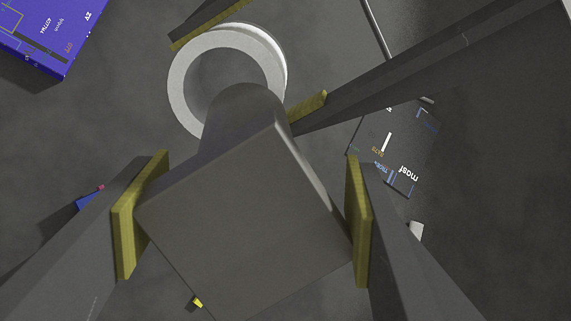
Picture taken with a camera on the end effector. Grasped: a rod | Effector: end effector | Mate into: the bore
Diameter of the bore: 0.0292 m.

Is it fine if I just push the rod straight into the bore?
Not yet. Swing the rod's tail end 6 degrees left, pivoting on its tip. Shift the rod 7.3 mm left and 10.7 mm toward the top of the picture. Then guide it straight in.
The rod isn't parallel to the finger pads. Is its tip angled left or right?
Left
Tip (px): (246, 122)
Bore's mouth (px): (225, 90)
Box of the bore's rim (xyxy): [183, 47, 267, 131]
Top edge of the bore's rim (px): (223, 47)
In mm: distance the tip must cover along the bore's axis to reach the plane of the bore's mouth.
Hard to tell when looking along the axis: probably 0 to 9 mm. A look from the side would help.
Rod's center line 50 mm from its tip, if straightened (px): (227, 171)
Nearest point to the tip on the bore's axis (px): (224, 91)
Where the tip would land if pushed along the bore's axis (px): (247, 120)
